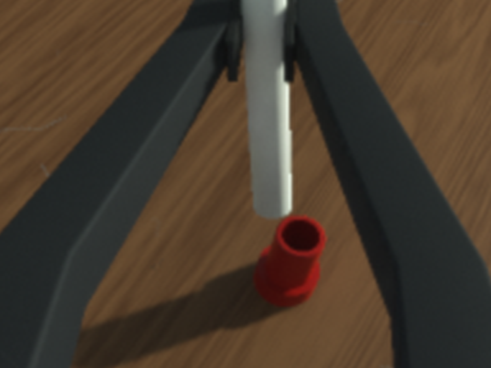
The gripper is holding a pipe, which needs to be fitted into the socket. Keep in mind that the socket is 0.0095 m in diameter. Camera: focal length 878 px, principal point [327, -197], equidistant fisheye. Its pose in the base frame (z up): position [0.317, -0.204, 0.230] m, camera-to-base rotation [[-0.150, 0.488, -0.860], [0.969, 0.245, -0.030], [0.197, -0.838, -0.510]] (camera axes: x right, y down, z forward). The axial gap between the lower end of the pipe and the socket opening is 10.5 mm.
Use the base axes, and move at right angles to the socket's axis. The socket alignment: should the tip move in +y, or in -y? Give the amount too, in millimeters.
+y, 9 mm

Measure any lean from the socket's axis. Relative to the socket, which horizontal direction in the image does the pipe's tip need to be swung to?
Left

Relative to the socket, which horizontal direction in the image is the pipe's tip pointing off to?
Right

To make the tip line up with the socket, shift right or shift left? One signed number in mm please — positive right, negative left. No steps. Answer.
9

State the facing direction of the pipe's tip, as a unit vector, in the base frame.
[0.21, 0.23, -0.95]

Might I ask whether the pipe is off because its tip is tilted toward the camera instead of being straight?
Yes

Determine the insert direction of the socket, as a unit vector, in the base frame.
[0.00, 0.00, -1.00]
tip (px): [272, 205]
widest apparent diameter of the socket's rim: 39 px
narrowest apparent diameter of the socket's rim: 32 px
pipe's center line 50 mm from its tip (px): [264, 28]
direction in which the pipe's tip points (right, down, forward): [0.00, 0.95, 0.30]
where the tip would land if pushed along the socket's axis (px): [266, 227]
